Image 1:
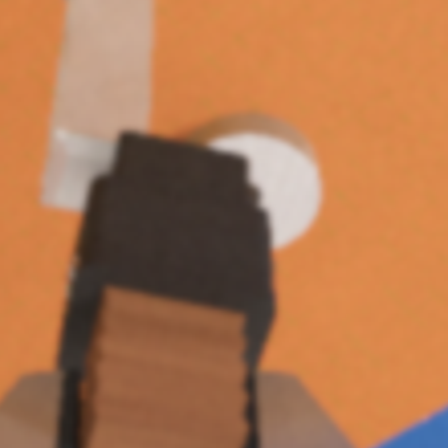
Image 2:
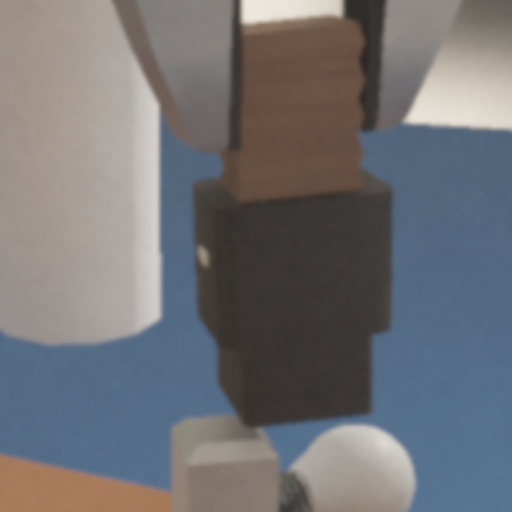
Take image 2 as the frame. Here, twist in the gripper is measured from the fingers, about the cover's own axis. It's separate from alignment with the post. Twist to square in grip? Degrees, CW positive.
-13°
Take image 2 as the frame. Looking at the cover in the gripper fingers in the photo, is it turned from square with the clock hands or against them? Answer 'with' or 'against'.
with
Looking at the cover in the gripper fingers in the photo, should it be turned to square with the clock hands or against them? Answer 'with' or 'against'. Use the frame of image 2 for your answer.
against
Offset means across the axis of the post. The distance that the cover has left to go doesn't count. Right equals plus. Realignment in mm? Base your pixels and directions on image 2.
-9.3 mm
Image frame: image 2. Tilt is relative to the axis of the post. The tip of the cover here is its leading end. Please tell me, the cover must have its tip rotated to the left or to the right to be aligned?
To the left.
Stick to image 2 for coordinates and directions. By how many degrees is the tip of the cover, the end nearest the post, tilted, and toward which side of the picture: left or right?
2° to the right
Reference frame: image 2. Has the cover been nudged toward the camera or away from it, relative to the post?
Away from it
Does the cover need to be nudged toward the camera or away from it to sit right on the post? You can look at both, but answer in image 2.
Toward it
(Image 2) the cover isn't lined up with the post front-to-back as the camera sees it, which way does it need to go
forward, toward the camera
